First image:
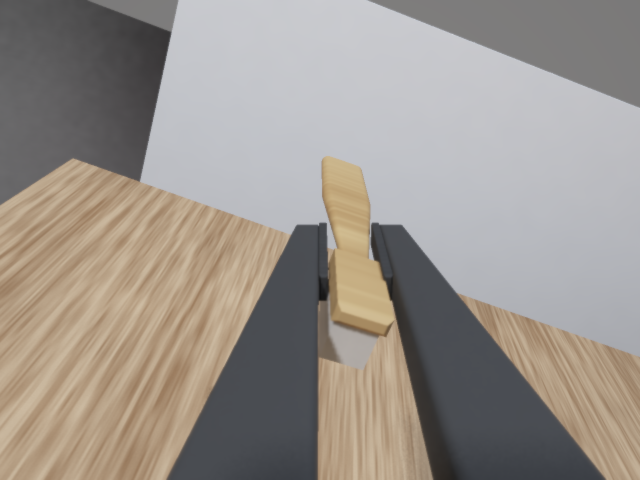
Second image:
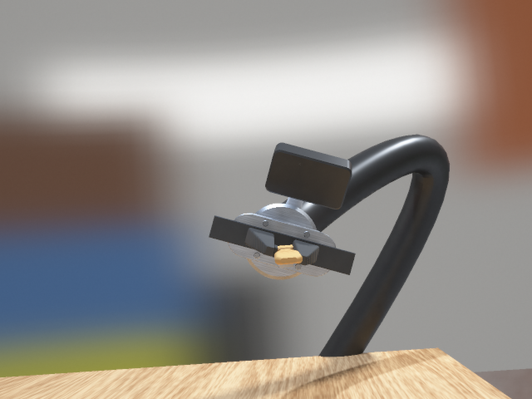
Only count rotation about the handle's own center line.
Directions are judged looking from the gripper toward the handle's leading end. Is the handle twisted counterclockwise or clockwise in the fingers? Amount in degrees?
Clockwise, 19.5°
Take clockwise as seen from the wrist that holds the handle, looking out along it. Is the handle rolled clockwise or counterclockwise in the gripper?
Clockwise
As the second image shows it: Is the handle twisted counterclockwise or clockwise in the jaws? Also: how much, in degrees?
Counterclockwise, 19.5°
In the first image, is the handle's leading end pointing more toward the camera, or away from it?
Away
